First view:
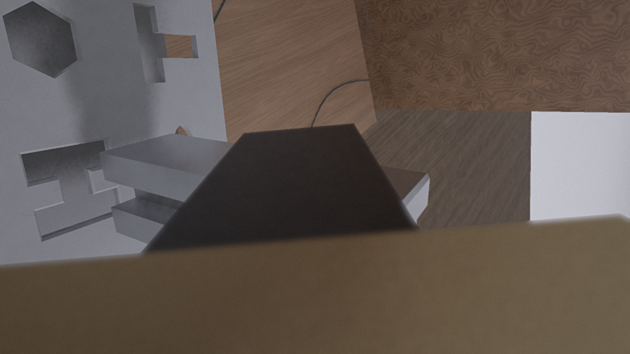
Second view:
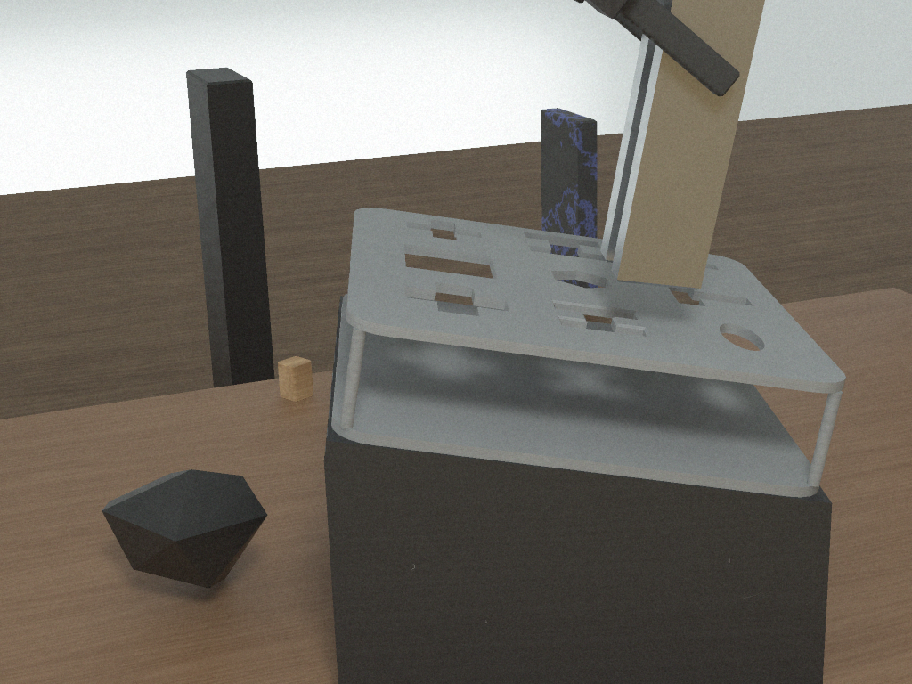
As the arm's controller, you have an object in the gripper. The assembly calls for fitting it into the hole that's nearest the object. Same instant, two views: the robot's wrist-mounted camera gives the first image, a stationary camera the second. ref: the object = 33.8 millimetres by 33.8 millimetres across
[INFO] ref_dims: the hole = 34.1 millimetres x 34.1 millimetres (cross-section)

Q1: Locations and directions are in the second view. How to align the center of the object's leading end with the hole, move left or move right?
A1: left
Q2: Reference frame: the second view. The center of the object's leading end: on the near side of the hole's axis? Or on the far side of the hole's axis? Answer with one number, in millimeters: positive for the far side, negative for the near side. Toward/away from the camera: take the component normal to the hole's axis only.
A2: 3.7
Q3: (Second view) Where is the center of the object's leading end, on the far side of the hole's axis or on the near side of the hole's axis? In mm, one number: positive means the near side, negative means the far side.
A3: -3.7
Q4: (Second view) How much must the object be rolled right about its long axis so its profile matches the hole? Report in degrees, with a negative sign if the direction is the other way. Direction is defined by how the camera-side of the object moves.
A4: -4
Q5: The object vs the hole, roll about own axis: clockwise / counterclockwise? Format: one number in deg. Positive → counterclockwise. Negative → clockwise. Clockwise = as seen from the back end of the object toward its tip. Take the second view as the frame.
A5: 4
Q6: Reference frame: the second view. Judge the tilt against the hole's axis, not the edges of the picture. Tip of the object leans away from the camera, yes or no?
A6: Yes
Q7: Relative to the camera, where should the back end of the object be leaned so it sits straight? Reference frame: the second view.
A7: Away from the camera
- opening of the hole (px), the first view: (78, 186)
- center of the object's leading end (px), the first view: (143, 179)
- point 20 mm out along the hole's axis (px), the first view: (106, 190)
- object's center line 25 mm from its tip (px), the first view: (183, 190)
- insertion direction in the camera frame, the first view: [-0.86, -0.08, 0.50]
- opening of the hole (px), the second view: (600, 317)
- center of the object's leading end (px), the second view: (648, 272)
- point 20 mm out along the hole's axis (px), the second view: (609, 270)
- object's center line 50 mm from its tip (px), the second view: (674, 151)
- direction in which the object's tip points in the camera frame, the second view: [-0.14, 0.92, 0.37]
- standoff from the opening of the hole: 21.4 mm
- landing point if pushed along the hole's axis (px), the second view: (638, 322)
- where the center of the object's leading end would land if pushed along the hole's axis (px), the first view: (113, 175)
